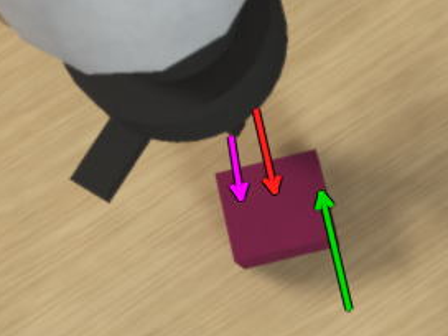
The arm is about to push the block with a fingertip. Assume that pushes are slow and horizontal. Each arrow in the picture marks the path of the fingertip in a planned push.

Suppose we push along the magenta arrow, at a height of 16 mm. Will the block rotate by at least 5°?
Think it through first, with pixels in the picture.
The push goes from [231, 137] to [241, 198].
In the picture, it goes mostly down.
The center of mass is at [279, 210].
The push's line passes left of the center of mass.
Pushing down, left of the center of mass, turns it counterclockwise.
Answer: Yes.
